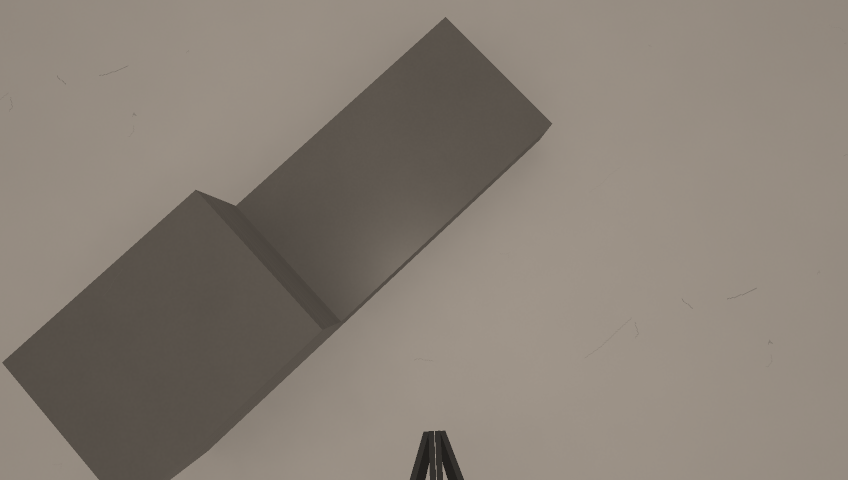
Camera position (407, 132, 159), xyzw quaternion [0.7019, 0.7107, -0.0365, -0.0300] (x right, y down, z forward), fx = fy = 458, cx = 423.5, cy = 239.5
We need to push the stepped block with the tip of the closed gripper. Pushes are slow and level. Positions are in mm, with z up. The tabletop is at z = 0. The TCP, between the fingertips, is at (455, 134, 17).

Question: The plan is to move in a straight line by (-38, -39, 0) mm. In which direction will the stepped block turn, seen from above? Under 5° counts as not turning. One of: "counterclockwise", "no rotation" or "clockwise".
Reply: no rotation
